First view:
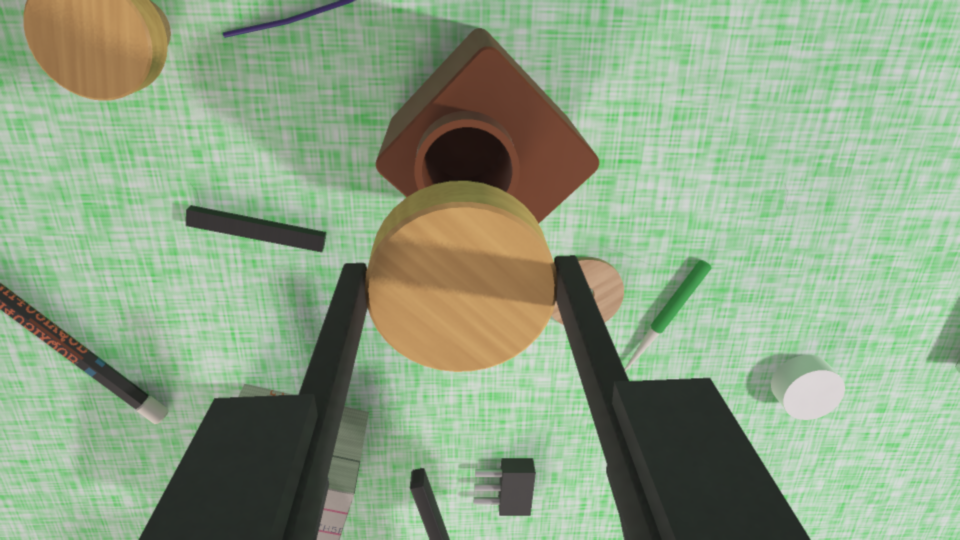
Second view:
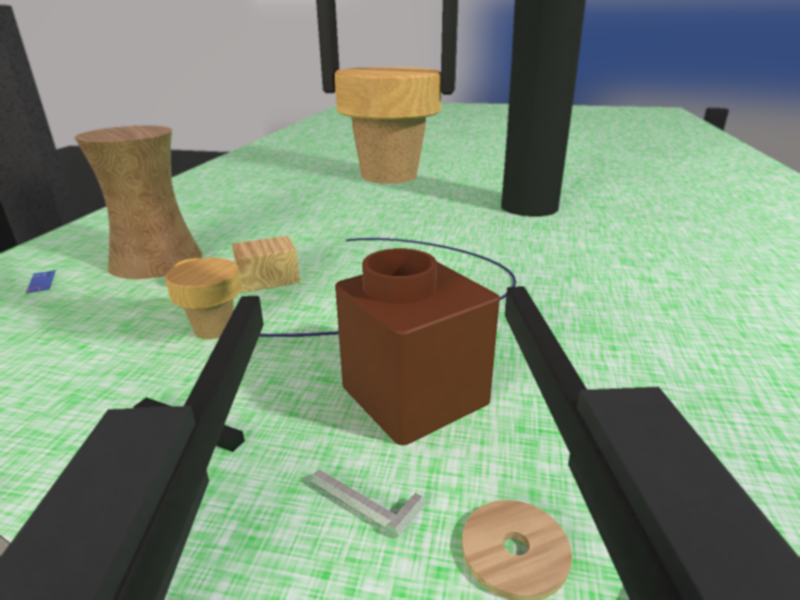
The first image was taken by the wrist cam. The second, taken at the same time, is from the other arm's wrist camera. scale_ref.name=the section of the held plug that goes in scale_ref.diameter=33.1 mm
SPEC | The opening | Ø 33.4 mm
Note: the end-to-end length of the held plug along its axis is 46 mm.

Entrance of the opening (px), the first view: (467, 172)
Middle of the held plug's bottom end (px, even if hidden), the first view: (457, 222)
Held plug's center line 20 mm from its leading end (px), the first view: (459, 249)
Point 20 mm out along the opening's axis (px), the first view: (468, 190)
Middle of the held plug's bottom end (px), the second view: (389, 176)
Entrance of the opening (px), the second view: (399, 262)
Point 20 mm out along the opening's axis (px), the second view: (399, 225)
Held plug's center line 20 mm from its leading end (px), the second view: (388, 132)
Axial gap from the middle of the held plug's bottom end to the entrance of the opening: 45 mm
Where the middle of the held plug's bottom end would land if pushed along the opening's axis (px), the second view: (390, 263)
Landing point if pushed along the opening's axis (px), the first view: (455, 176)
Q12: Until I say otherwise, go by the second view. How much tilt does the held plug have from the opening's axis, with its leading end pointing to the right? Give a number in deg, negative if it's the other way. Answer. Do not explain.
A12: -1
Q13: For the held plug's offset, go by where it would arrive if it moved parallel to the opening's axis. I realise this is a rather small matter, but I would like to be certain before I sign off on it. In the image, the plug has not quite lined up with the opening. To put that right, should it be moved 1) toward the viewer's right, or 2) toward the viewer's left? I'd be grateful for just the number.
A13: 1
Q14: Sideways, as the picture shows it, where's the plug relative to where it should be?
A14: Too far left
